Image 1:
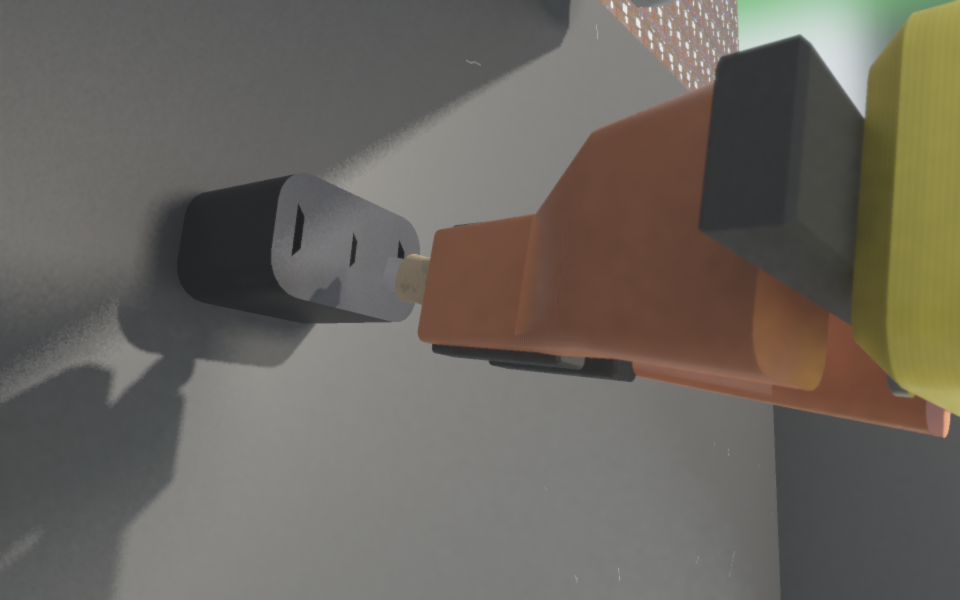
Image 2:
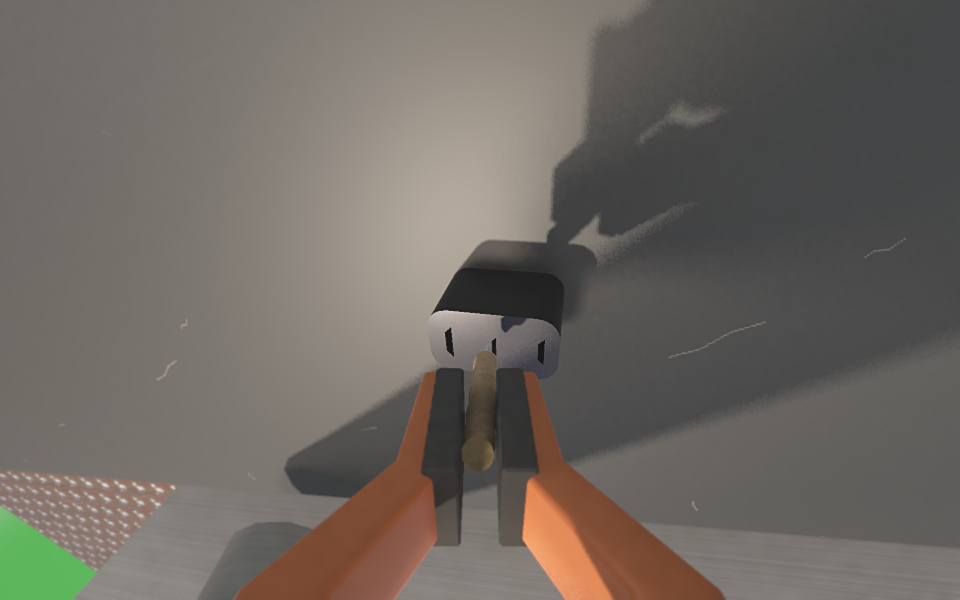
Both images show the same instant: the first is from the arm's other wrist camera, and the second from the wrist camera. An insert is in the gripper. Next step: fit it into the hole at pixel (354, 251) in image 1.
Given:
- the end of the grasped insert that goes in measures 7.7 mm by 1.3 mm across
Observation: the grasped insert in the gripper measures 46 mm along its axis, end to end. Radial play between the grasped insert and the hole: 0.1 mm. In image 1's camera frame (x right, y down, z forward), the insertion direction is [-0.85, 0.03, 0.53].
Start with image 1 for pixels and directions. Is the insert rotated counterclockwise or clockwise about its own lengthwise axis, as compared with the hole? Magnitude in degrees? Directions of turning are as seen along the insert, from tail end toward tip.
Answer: Clockwise, 1°
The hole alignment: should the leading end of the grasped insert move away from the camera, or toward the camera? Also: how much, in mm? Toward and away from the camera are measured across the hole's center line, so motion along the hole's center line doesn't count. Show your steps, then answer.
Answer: Image 1: tip at (386, 273), hole at (354, 251)
Image 2: tip at (486, 352), hole at (493, 347)
Let g be the gap along the axis, d the offset away from image 1's camera, and s the offset downward in image 1
s ≈ 5.8 mm
In image 1 it looks 6.5 mm out along the axis: 0.73 g + 0.68 d - 0.02 s = 6.5
In image 2 it looks -1.7 mm across the axis (right is positive): -0.85 d - 0.52 s = -1.7
Solving: g = 10.5 mm, d = -1.5 mm
Answer: Away, 1.5 mm
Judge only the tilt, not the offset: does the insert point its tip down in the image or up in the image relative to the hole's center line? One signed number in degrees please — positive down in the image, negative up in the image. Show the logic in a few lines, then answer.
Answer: Tip at (386, 273)
10 mm back along its center line: (414, 279)
If it were straight, that would be at (421, 271)
The difference has a component of 6.9 px down in the image
At about 4.68 px/mm, that's 6.9 / 4.68 = 1.5 mm
Its tail end leans asin(1.5 / 10) = 9° that way, so its tip points up in the image
Answer: -9
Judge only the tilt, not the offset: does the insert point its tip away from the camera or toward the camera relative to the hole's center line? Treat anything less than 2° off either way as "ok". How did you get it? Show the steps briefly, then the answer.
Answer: Tip at (386, 273)
10 mm back along its center line: (414, 279)
If it were straight, that would be at (421, 271)
The difference has a component of 6.3 px toward the camera
At about 2.87 px/mm, that's 6.3 / 2.87 = 2.2 mm
Its tail end leans asin(2.2 / 10) = 13° that way, so its tip points away from the camera
Answer: Away
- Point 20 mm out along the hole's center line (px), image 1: (422, 244)
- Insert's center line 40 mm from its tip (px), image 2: (479, 435)
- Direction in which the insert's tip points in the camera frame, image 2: [0.06, -0.36, 0.93]
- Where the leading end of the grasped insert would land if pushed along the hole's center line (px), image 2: (493, 333)
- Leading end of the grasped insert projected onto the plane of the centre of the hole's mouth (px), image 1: (351, 276)
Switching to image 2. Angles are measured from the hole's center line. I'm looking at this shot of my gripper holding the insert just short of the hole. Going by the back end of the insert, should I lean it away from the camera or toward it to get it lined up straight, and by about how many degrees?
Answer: Away from the camera, 14°
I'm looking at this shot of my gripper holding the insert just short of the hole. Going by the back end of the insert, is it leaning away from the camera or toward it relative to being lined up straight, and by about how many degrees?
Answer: Toward the camera, 14°
